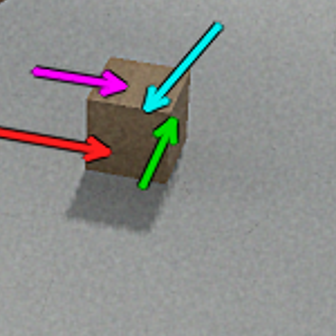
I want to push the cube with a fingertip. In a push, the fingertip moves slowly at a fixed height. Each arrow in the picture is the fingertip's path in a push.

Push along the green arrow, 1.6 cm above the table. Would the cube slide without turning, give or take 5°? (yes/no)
no

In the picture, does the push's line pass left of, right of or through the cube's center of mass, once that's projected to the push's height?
Right of it

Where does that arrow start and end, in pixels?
From [142, 185] to [172, 121]
